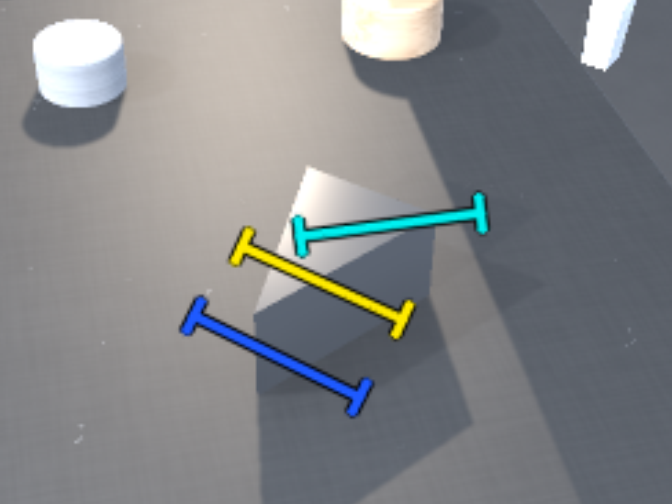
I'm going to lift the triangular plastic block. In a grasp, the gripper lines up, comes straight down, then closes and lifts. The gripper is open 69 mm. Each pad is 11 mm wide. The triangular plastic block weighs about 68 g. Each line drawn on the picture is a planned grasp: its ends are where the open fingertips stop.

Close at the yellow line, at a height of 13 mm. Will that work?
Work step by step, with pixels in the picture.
Open fingertips: [242, 246] and [402, 319]
Way in: clear.
The fingers overlap it by 24 mm from their tips.
Width at the pads: 35 mm
Once gripped, the pads press on it about 20° from head-on.
Weight: about 68 g
Center of mass: [334, 269], 3 mm horizontally from the middle of where it's gripped
The pads can hold that.
Answer: Yes
